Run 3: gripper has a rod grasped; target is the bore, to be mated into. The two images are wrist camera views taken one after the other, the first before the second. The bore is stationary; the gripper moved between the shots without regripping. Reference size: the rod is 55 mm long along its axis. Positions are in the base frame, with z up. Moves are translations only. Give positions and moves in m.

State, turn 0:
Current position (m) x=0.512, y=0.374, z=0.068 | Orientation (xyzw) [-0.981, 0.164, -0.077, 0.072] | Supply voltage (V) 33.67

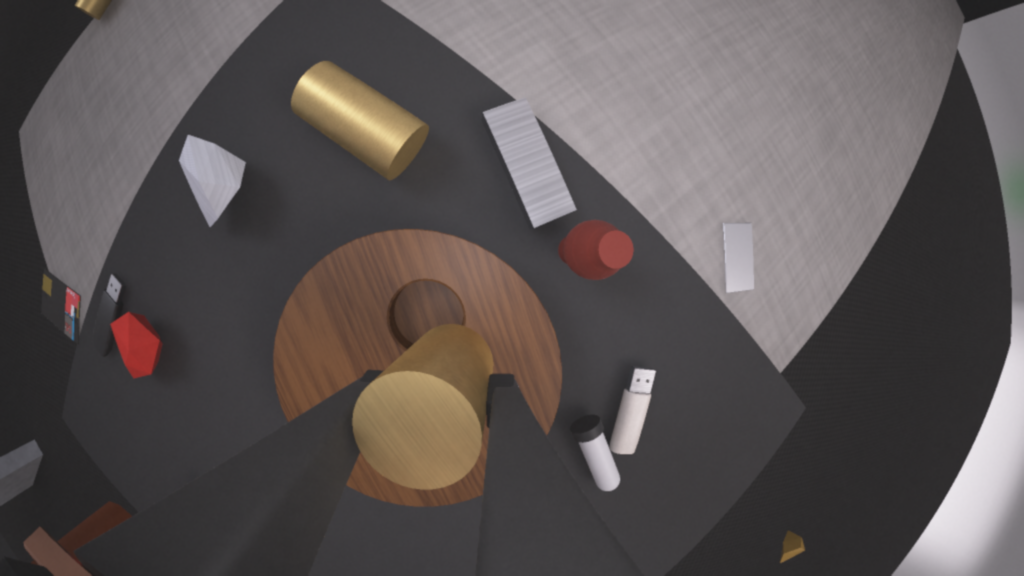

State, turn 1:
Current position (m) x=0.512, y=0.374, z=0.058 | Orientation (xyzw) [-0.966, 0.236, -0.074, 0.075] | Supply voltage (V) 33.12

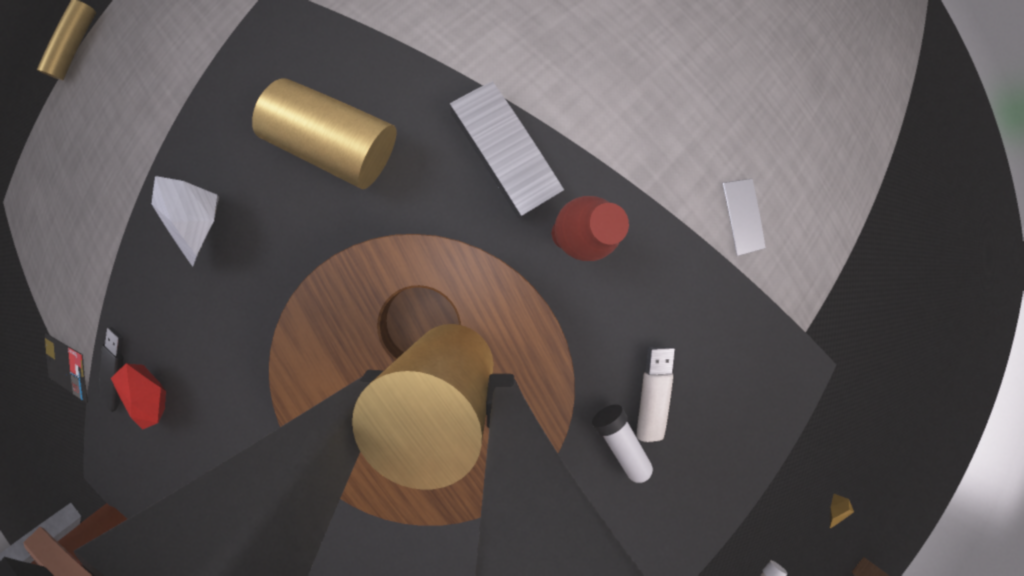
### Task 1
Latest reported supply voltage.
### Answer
33.12 V
